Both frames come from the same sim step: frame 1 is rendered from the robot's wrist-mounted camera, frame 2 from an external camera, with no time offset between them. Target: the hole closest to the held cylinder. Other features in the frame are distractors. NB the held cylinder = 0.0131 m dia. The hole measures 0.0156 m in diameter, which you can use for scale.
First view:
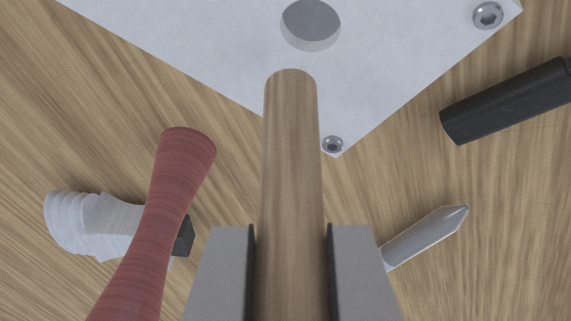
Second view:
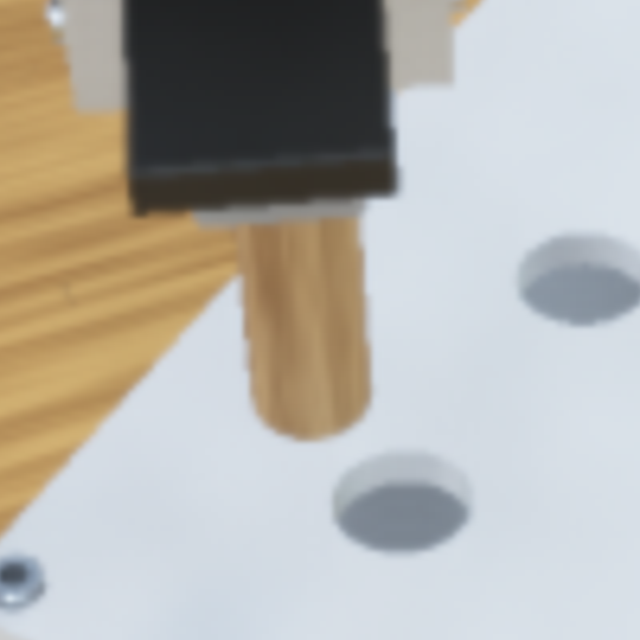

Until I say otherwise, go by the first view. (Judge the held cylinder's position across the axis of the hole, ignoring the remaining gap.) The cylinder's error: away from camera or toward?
Away from the camera.
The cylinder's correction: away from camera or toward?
Toward the camera.
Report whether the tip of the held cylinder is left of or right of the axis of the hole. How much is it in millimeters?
1.9 mm left
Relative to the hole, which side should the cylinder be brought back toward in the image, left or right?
Right
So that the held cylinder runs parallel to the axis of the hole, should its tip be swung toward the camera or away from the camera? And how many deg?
1.2° toward
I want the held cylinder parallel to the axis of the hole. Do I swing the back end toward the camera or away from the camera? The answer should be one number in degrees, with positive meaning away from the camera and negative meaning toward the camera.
+1.2
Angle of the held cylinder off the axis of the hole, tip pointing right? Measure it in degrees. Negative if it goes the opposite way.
-7.2
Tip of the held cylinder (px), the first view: (290, 89)
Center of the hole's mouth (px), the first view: (310, 26)
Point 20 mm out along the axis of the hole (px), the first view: (301, 76)
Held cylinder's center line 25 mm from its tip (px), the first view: (290, 165)
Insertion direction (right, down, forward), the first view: [0.13, -0.75, 0.65]
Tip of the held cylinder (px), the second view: (311, 392)
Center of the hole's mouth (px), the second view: (402, 501)
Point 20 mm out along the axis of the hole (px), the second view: (393, 369)
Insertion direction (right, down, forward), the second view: [0.05, 0.76, 0.65]
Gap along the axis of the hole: 14.3 mm
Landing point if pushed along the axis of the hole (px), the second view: (319, 486)
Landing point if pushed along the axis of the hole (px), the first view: (297, 54)
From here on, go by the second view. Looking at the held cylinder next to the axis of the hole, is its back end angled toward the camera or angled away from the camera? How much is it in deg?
7.3° toward
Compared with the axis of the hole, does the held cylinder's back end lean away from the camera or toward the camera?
Toward
